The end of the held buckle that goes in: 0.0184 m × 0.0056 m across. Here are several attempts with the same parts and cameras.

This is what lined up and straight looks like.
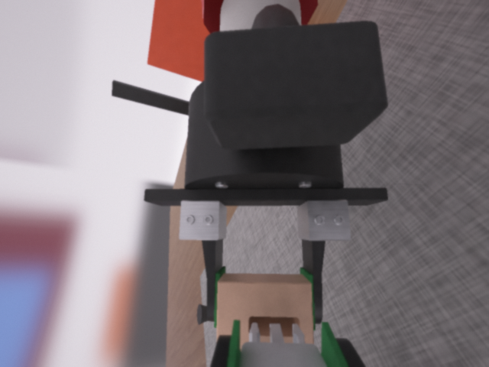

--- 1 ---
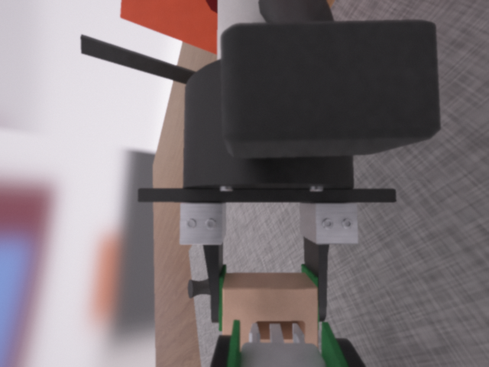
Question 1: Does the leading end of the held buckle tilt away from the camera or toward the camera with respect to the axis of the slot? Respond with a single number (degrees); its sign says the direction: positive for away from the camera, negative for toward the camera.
8
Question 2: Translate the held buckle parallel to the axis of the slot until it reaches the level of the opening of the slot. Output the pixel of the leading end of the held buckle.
(273, 324)

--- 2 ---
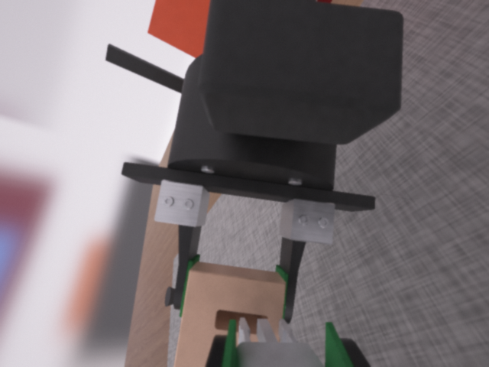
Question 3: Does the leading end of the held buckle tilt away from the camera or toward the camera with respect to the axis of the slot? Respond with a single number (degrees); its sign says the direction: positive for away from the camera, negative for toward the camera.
-3
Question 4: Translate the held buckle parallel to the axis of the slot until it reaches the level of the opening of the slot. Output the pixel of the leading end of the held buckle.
(261, 325)

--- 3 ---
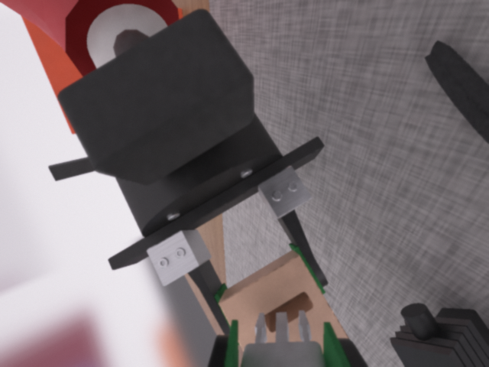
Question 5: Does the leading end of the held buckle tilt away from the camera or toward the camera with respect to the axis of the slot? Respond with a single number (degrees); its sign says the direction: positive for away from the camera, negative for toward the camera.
-9
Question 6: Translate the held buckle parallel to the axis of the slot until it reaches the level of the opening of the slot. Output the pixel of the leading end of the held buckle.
(281, 314)

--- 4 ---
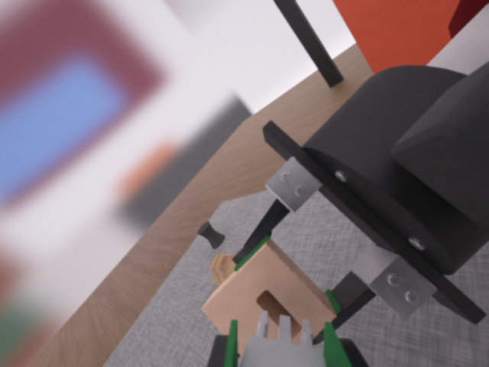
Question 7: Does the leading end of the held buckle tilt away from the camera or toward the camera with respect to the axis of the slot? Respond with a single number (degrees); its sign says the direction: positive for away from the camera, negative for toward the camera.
-3
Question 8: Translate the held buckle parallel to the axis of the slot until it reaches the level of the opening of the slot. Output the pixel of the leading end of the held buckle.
(284, 315)

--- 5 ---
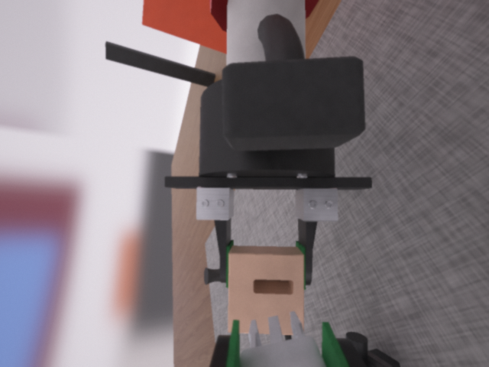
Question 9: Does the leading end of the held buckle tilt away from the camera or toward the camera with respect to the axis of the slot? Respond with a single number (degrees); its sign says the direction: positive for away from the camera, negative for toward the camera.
0
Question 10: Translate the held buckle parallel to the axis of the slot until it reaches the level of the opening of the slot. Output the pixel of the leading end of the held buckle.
(270, 291)

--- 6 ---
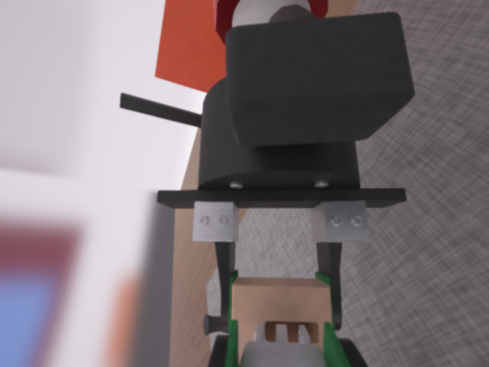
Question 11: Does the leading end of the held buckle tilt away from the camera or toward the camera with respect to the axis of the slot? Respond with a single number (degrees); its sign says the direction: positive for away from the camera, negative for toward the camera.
-1
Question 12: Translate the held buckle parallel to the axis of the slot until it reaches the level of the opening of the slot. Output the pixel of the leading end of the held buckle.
(281, 331)

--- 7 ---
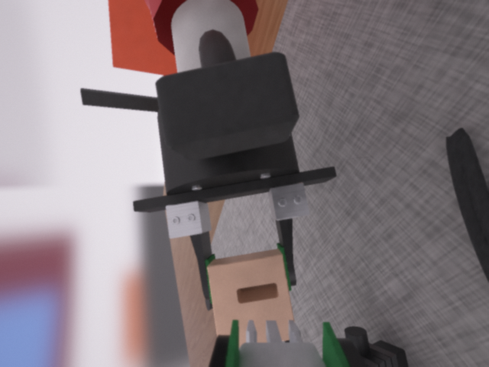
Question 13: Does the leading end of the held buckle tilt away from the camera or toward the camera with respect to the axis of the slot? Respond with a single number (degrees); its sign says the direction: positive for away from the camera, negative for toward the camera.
0
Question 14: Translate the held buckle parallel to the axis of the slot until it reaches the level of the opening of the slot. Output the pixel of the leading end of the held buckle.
(267, 301)
